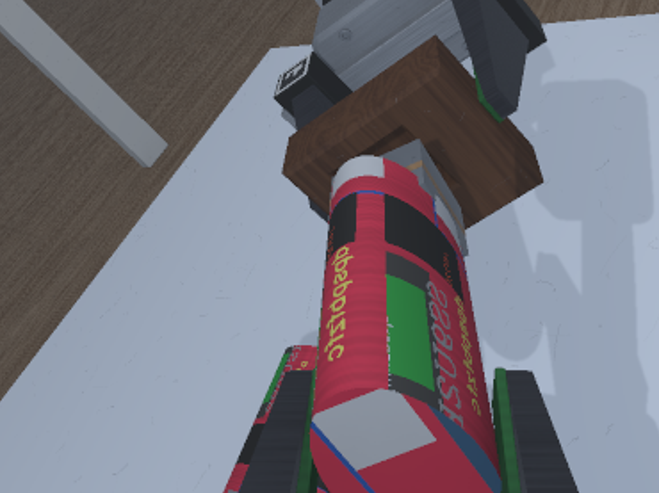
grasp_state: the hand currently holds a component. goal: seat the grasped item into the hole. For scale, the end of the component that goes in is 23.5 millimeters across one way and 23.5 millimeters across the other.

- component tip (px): (397, 190)
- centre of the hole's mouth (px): (394, 180)
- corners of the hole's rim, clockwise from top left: (332, 175), (402, 128), (456, 184), (388, 228)
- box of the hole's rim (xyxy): [332, 128, 456, 228]
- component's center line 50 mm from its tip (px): (406, 364)
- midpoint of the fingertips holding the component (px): (409, 385)
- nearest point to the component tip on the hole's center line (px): (395, 237)
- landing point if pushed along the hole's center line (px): (396, 136)

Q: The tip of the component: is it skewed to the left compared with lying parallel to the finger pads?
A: yes

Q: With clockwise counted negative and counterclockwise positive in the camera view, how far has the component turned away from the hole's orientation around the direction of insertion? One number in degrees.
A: -12°

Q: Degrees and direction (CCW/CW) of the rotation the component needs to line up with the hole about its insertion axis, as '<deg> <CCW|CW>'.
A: 12 CCW

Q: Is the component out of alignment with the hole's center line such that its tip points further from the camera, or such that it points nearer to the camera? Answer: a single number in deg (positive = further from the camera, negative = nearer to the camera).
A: 1

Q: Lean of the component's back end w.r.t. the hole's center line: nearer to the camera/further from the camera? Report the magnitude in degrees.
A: nearer, 1 deg

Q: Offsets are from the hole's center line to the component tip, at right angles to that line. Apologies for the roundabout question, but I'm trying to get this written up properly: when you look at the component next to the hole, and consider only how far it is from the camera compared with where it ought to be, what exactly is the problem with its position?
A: It's too close to the camera

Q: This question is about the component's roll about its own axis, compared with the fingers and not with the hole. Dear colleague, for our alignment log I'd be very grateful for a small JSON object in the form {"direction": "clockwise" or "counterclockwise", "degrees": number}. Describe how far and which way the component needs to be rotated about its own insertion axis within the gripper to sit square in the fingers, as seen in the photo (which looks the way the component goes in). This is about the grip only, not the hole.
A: {"direction": "clockwise", "degrees": 27}

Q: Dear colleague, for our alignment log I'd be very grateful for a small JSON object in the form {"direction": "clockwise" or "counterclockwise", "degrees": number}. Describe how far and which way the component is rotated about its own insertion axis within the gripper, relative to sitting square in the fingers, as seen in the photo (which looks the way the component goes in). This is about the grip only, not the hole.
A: {"direction": "counterclockwise", "degrees": 27}

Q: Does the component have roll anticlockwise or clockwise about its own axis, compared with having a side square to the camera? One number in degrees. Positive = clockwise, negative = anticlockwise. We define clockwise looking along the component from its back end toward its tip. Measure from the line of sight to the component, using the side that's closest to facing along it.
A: -24
